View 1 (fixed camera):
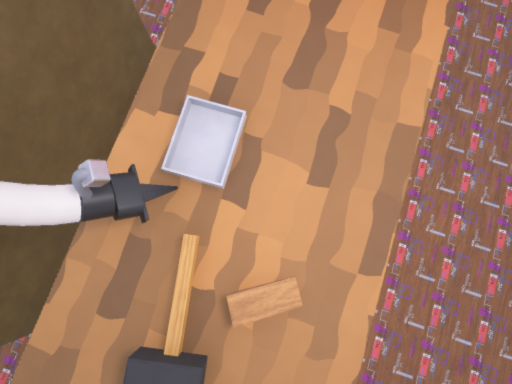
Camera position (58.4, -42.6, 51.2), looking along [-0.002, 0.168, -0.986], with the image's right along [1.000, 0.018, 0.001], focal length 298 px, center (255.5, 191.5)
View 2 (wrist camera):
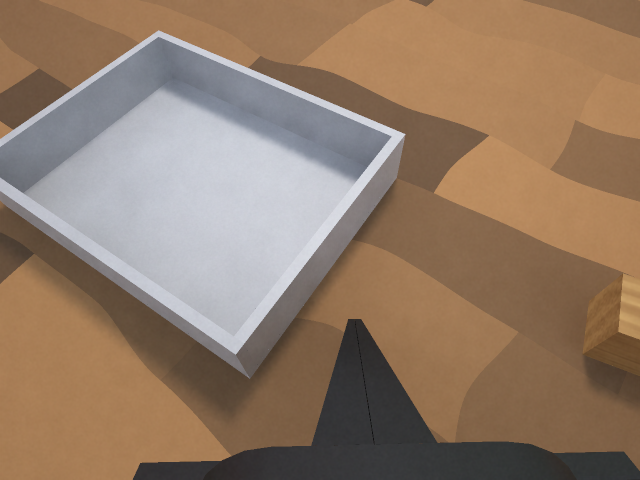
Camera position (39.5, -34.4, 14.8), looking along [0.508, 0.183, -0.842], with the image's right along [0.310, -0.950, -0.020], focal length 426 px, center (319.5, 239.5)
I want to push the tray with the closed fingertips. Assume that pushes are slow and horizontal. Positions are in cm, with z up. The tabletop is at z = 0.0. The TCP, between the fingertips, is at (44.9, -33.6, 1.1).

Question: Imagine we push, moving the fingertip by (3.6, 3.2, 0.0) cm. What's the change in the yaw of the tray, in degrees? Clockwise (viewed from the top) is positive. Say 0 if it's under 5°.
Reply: -8
